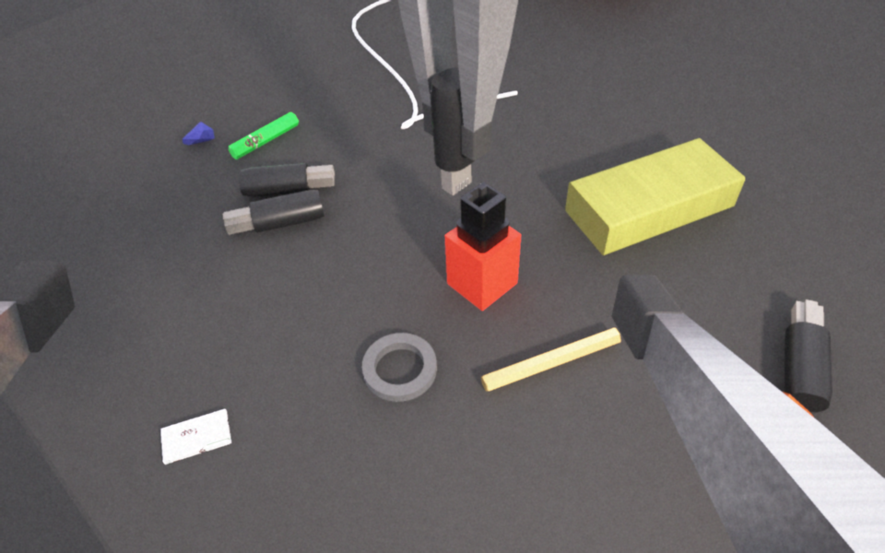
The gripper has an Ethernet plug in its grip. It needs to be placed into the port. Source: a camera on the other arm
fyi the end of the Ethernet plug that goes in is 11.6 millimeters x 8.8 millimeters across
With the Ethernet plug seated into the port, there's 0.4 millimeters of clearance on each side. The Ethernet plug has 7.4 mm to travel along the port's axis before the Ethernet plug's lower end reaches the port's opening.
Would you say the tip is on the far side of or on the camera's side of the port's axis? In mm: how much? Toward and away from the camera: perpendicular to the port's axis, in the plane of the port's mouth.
camera's side, 0.9 mm

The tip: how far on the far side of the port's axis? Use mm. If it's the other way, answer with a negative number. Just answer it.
-0.9

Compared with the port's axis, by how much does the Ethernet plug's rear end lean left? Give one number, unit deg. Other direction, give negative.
1

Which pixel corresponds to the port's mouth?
(483, 196)

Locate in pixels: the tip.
(456, 185)

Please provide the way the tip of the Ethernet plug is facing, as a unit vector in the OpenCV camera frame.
[0.05, 0.64, 0.77]

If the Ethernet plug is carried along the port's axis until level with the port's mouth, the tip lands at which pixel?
(457, 198)

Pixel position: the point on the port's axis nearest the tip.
(483, 184)
